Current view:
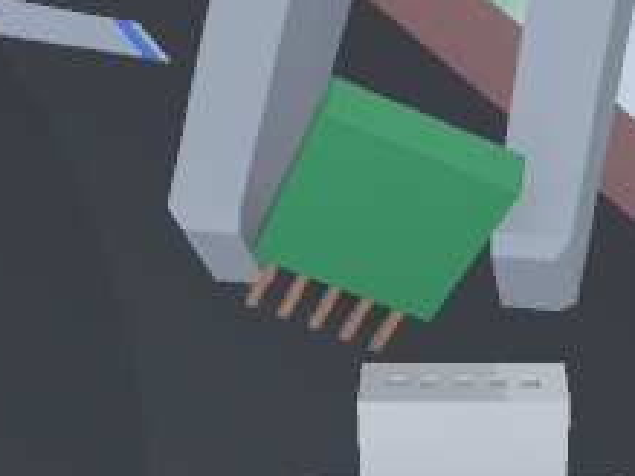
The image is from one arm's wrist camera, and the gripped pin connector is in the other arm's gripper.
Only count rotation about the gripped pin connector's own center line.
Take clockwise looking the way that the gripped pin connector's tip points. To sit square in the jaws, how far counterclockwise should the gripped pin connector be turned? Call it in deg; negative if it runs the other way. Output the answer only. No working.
-4

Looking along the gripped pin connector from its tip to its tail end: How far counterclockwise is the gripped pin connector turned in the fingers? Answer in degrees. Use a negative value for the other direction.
-4

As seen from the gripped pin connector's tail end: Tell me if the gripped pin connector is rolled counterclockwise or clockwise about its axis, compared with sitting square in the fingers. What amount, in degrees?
Counterclockwise, 4 degrees
